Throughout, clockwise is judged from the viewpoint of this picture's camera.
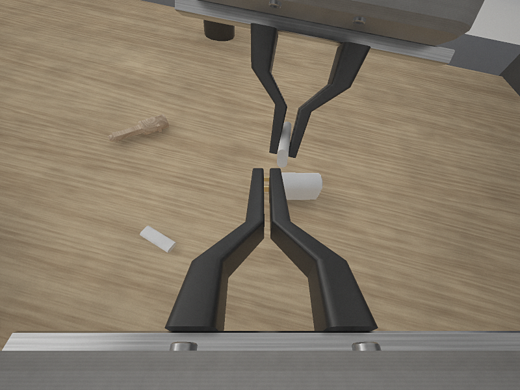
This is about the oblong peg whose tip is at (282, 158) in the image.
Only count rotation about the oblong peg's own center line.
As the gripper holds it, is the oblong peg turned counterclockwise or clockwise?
counterclockwise
